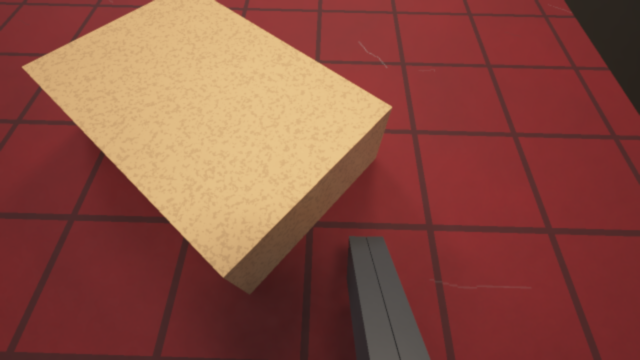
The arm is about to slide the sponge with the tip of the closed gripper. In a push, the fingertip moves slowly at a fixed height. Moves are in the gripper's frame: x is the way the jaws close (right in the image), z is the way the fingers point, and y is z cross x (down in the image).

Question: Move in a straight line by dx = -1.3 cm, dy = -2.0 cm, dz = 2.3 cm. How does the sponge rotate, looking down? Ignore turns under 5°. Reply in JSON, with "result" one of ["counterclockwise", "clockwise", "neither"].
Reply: {"result": "counterclockwise"}

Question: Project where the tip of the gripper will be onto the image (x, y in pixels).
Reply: [322, 168]

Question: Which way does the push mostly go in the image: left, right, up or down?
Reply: up

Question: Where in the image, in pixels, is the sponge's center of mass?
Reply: [213, 116]

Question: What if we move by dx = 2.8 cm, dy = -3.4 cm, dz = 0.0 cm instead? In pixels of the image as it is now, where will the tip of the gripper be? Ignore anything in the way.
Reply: [483, 144]

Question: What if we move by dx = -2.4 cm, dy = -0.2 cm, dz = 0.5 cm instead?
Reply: [286, 240]
